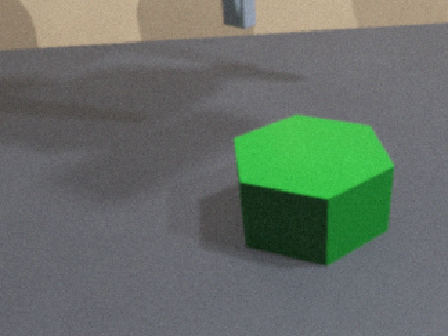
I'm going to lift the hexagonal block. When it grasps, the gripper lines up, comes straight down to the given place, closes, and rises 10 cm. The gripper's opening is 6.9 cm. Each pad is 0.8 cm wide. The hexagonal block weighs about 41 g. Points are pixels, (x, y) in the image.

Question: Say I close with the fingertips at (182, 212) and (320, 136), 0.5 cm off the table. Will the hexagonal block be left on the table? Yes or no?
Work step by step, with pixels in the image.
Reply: Way in: clear.
The fingers overlap it by 1.9 cm from their tips.
They only catch its edge, so the first finger pushes it aside.
Answer: Yes
